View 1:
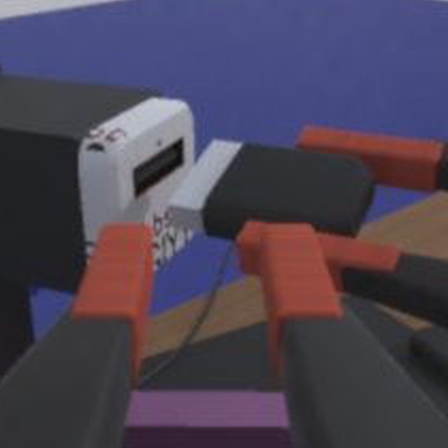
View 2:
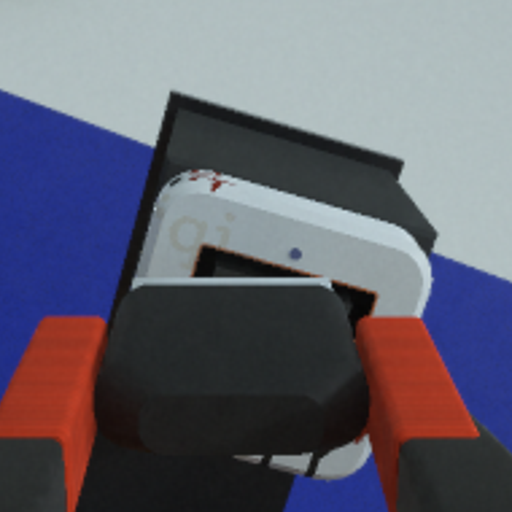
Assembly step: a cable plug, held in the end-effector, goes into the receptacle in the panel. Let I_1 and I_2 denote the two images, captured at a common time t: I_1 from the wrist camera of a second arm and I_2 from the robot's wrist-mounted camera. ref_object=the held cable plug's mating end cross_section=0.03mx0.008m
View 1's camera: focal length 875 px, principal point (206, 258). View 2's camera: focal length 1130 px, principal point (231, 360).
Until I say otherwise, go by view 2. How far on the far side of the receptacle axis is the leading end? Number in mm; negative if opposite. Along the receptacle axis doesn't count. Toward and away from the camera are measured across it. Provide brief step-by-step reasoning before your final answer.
View 2: leading end at (231, 301), receptacle at (282, 293)
View 1: leading end at (192, 182), receptacle at (159, 166)
Let g be the gap along the axis, d the offset away from view 2's camera, and s the offset to the right in view 2
s ≈ -8.3 mm
In view 2 it looks -0.2 mm out along the axis: 0.29 g + 0.96 d + 0.07 s = -0.2
In view 1 it looks 9.4 mm out along the axis: 0.89 g + 0.32 d + 0.32 s = 9.4
Solving: g = 15.0 mm, d = -4.1 mm
So: -4.1
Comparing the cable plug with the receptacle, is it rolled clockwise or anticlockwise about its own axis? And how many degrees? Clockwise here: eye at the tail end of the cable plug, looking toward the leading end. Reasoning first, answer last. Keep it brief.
Across its leading end, its midline runs from (134, 301) to (328, 301)
Matched to the receptacle, that would run from (137, 274) to (323, 327)
So it's rolled about 16° anticlockwise
So: 16° anticlockwise
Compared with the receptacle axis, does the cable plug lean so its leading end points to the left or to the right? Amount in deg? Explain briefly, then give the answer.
Leading end at (231, 301)
30 mm back along its center line: (231, 371)
If it were straight, that would be at (233, 368)
The difference has a component of 2.3 px to the left
At about 7.71 px/mm, that's 2.3 / 7.71 = 0.3 mm
Its tail end leans asin(0.3 / 30) = 1° that way, so its leading end points to the right
So: 1° right
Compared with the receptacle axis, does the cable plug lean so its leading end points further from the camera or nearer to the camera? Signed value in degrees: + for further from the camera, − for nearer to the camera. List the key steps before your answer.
If it were straight, the cable plug would be seen about 17° from end-on
It's seen about 18° from end-on
Its tail end leans 18 - 17 = 1° further from the camera, so its leading end points nearer to the camera
So: -1
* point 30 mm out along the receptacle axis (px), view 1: (257, 180)
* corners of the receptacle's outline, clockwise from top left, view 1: (132, 169), (183, 136), (184, 164), (134, 199)
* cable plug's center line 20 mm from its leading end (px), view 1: (261, 193)
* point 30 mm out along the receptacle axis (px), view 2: (293, 352)
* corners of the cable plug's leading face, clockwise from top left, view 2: (133, 276), (329, 276), (327, 325), (135, 325)
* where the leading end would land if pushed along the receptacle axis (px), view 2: (230, 275)
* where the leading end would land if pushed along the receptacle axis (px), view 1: (144, 175)
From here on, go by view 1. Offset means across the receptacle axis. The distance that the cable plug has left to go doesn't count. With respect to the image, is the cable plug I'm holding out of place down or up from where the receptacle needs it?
down
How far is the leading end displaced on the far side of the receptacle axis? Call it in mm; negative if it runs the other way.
-8.8
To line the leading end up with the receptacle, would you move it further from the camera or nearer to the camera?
further
